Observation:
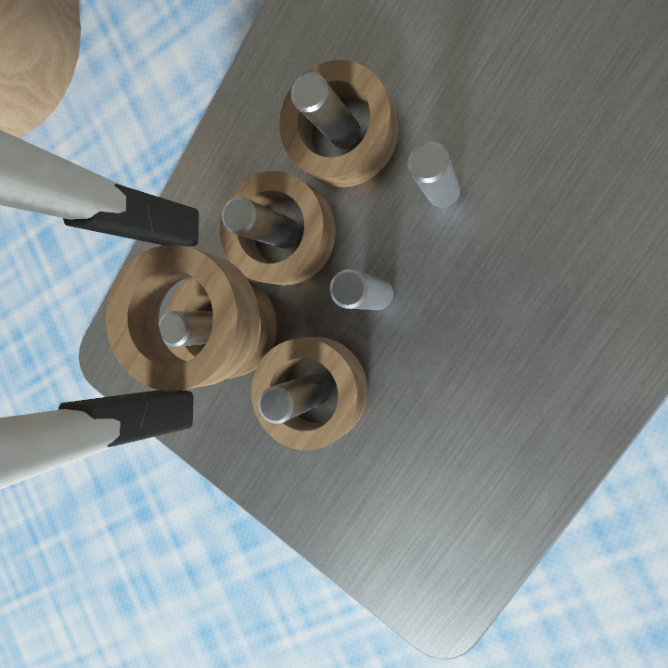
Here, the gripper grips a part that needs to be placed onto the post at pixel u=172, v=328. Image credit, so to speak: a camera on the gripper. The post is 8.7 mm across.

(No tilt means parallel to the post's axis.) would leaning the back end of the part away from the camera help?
yes
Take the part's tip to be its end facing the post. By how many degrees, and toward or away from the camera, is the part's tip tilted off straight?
2 degrees, away from the camera.
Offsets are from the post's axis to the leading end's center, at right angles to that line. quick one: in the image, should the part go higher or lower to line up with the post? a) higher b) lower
b
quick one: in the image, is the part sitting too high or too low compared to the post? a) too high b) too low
a
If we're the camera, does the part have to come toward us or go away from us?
away from us
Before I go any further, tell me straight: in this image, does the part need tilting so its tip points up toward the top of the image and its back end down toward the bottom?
Yes
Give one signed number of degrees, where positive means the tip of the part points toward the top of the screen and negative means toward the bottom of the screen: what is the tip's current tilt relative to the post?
-2
